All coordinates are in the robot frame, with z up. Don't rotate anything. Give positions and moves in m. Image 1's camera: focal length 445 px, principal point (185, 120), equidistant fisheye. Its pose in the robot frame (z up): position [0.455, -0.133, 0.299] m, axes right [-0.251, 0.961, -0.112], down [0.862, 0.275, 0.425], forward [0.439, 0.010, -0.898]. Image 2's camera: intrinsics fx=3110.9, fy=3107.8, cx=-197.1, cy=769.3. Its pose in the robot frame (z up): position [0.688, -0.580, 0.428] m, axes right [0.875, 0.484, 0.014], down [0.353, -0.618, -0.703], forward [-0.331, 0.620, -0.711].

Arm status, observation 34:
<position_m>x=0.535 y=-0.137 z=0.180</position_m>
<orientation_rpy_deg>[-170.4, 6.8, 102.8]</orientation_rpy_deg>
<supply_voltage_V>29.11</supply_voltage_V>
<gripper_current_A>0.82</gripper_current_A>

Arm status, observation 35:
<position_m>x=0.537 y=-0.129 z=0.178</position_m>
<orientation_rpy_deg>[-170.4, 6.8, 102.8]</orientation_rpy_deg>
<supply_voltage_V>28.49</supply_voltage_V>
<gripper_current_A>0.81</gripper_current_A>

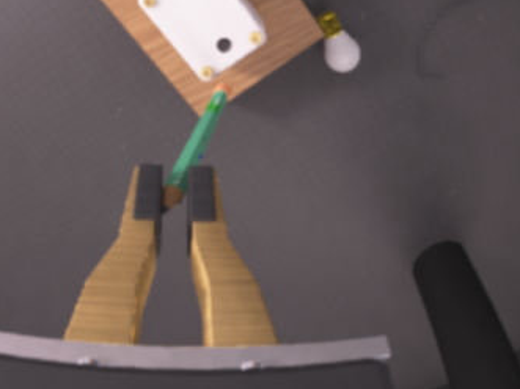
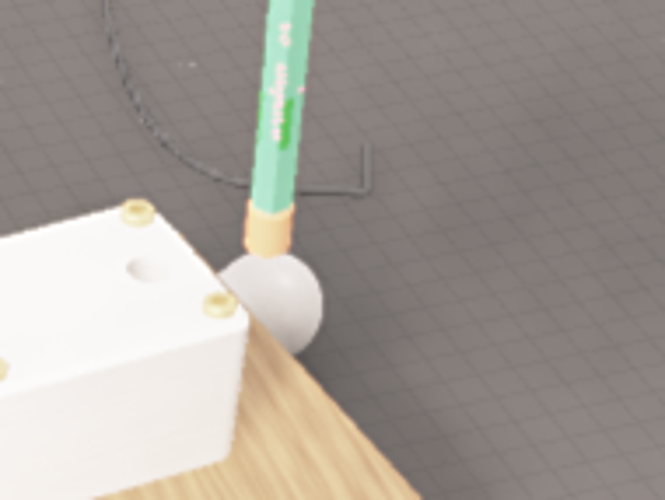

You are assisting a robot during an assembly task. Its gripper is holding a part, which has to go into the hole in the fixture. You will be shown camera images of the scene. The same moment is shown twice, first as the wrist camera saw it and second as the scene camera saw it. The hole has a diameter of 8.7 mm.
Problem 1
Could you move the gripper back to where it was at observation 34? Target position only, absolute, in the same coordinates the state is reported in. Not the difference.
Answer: x=0.535 y=-0.137 z=0.180
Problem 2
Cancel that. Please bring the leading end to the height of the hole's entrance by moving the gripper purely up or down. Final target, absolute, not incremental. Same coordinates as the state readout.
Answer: x=0.537 y=-0.129 z=0.169
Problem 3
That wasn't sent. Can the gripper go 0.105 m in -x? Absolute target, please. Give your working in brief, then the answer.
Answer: Now at x=0.537 y=-0.129 z=0.178
Move by x=-0.105 y=0.000 z=0.000
x: 0.537 - 0.105 = 0.432
y: -0.129 + 0.000 = -0.129
z: 0.178 + 0.000 = 0.178
=> x=0.432 y=-0.129 z=0.178
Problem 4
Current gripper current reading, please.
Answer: 0.81 A
